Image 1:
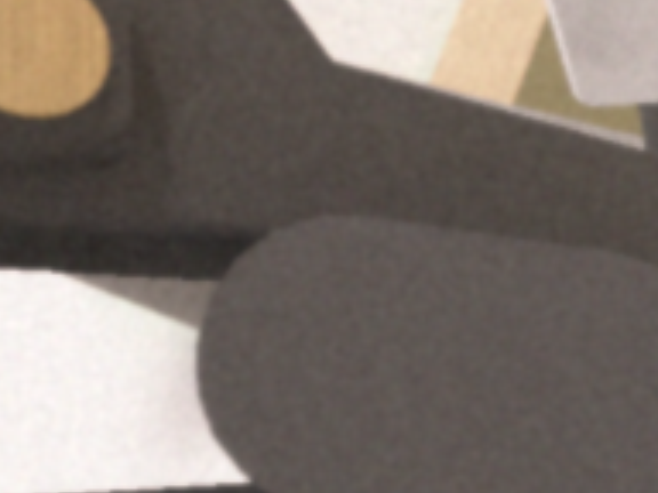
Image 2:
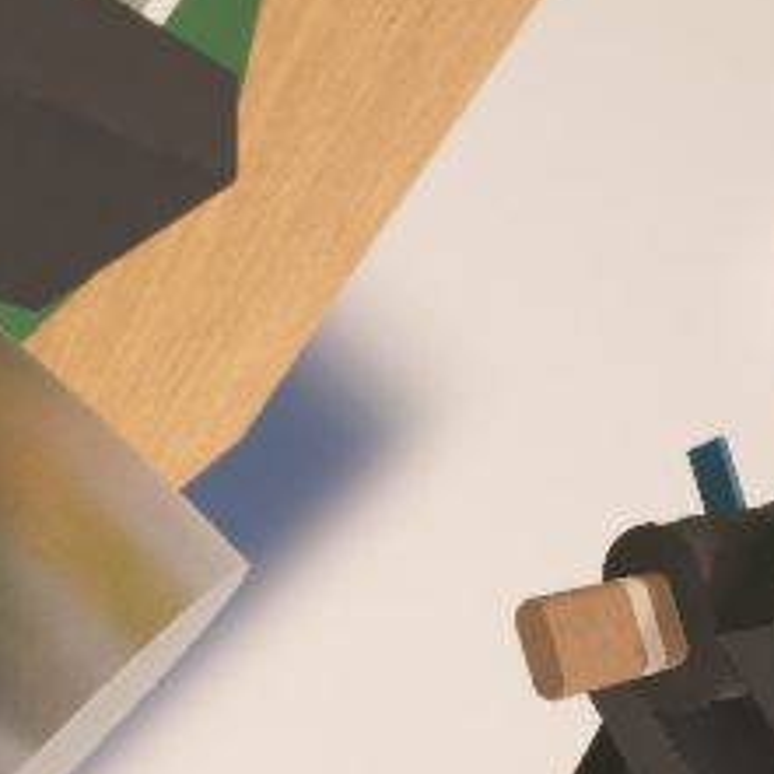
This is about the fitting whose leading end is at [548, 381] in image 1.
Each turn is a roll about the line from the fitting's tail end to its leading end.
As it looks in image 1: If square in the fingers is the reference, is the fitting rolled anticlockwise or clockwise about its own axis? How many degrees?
9° clockwise
